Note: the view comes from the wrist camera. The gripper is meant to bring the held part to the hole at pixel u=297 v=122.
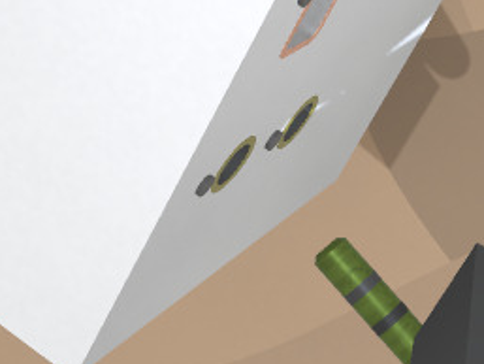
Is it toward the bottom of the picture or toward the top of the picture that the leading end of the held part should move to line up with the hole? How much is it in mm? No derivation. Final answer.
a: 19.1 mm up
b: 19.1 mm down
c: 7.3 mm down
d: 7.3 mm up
d
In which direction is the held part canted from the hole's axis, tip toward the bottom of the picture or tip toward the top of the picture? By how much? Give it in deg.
12° up
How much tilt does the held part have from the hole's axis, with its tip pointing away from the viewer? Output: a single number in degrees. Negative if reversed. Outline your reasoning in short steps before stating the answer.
If it were straight, the held part would be seen about 81° from end-on
It's seen about 91° from end-on
Its tail end leans 91 - 81 = 10° away from the viewer, so its tip points toward the viewer
Final answer: -10
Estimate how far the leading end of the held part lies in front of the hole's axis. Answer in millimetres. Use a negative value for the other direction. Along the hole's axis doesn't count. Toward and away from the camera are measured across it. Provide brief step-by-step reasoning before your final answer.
Tip at (326, 246), hole at (297, 122)
Gap along the axis ≈ 9.3 mm
Pushed straight in, it lands at (239, 183)
Its miss has a component of 9.6 px toward the viewer
Scale that way ≈ 2.53 px/mm
Offset = 9.6 / 2.53 = 3.8 mm
Final answer: +3.8
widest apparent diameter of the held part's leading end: 29 px
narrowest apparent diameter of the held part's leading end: 0 px
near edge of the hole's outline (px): (293, 118)
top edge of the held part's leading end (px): (337, 237)
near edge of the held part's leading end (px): (325, 247)
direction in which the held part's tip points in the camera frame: [-0.65, -0.75, -0.10]
